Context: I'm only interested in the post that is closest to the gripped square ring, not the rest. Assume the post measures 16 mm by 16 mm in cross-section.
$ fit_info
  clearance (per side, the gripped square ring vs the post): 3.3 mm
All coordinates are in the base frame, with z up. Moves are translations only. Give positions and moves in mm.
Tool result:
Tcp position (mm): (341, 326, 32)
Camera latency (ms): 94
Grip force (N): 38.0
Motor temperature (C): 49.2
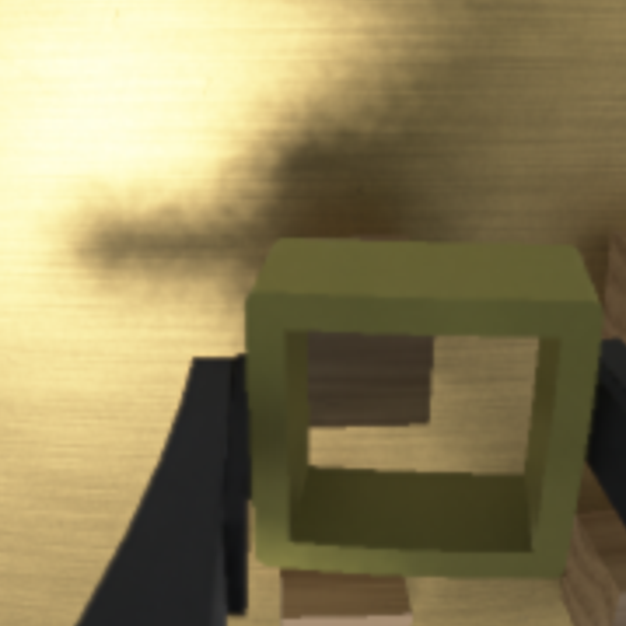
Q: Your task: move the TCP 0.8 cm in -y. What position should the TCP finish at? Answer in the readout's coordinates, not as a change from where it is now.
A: (341, 318, 32)
